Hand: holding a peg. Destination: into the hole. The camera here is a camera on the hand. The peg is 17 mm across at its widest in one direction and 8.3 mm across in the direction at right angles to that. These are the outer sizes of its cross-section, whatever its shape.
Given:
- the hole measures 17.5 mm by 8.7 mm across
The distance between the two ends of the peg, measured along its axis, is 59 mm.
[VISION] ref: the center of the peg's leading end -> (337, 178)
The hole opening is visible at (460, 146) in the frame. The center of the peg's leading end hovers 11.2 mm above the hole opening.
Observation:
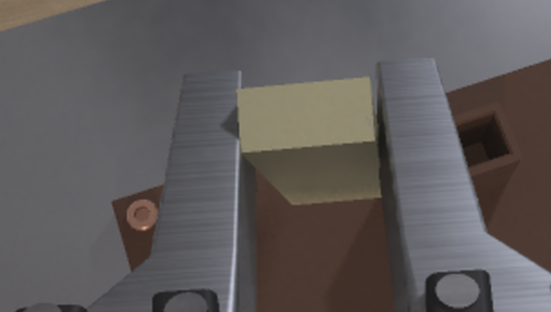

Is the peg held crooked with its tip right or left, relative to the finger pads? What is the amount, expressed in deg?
4° right
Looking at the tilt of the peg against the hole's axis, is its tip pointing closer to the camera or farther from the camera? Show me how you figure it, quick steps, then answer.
Tip at (337, 178)
50 mm back along its center line: (312, 128)
If it were straight, that would be at (342, 71)
The difference has a component of 60.3 px closer to the camera
At about 6.86 px/mm, that's 60.3 / 6.86 = 8.8 mm
Its tail end leans asin(8.8 / 50) = 10° that way, so its tip points farther from the camera
Final answer: farther
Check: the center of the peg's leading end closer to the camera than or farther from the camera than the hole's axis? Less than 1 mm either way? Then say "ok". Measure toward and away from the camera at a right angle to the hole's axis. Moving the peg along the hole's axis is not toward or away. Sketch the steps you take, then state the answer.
Tip at (337, 178), hole at (460, 146)
Gap along the axis ≈ 11.2 mm
Pushed straight in, it lands at (336, 195)
Its miss has a component of 75.9 px closer to the camera
Scale that way ≈ 4.92 px/mm
Offset = 75.9 / 4.92 = 15.4 mm
Final answer: closer
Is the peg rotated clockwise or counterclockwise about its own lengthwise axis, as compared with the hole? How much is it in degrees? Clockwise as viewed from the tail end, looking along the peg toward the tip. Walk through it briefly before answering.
Across its tip, its midline runs from (290, 182) to (384, 174)
Matched to the hole, that would run from (293, 194) to (381, 162)
So it's rolled about 15° clockwise
Final answer: 15° clockwise
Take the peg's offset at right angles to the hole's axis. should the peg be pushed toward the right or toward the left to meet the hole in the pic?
toward the right
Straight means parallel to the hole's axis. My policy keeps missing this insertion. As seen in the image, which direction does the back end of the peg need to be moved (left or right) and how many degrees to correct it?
Right, 2 degrees
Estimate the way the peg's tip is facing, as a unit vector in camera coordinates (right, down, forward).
[0.06, 0.20, 0.98]
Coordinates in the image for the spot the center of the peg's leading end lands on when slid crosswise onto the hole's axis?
(468, 126)
